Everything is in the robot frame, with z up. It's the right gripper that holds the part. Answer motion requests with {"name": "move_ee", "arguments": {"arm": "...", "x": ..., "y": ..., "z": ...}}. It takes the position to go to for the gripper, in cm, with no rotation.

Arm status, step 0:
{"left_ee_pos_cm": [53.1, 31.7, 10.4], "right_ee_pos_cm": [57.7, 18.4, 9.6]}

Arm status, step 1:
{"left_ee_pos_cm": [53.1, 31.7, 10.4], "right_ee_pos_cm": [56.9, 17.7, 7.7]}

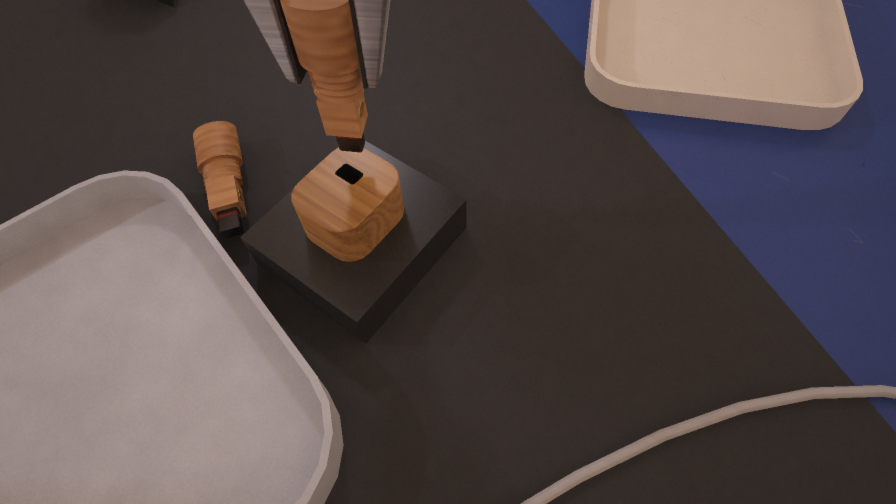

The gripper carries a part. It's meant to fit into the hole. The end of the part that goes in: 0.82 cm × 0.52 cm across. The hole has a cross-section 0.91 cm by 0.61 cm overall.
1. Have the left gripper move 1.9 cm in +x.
{"name": "move_ee", "arguments": {"arm": "left", "x": 55.0, "y": 31.7, "z": 10.4}}

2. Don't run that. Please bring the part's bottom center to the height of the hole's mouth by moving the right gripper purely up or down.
{"name": "move_ee", "arguments": {"arm": "right", "x": 56.9, "y": 17.7, "z": 6.8}}
